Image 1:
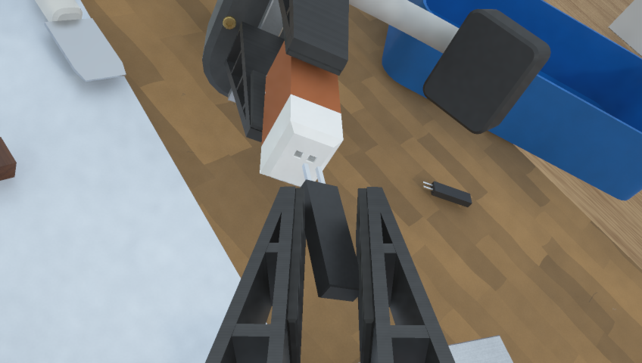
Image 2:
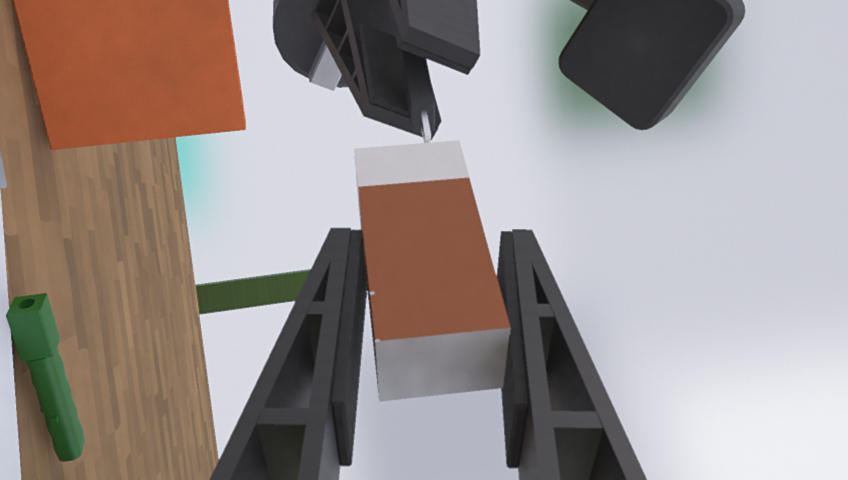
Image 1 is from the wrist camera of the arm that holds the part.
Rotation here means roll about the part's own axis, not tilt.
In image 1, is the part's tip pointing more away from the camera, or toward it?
away

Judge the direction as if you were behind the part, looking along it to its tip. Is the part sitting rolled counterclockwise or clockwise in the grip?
clockwise

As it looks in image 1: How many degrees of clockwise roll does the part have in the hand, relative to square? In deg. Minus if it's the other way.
+29
